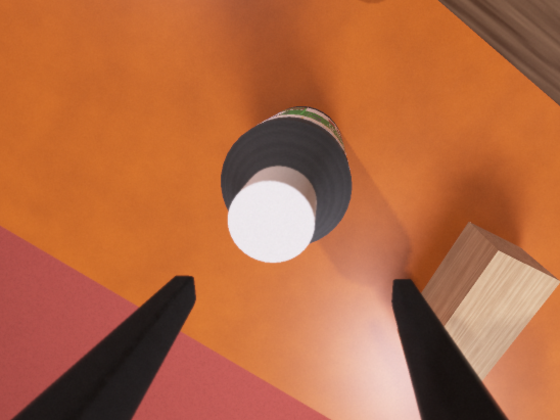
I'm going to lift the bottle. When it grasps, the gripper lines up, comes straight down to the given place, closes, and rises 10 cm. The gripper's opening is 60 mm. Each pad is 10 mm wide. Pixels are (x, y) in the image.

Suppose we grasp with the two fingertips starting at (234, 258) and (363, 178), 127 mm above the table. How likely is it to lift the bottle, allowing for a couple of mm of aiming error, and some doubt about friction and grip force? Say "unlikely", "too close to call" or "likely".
too close to call
